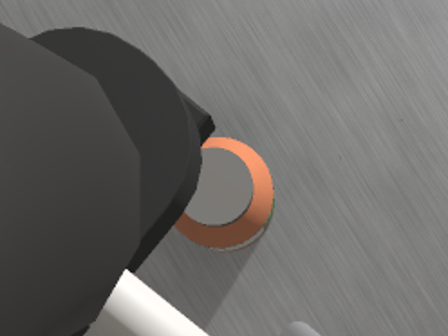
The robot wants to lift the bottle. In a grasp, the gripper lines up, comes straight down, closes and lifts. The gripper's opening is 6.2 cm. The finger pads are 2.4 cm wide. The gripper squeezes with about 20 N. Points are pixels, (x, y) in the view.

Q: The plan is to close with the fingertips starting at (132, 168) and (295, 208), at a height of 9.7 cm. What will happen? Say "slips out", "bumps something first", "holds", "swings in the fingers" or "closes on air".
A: holds
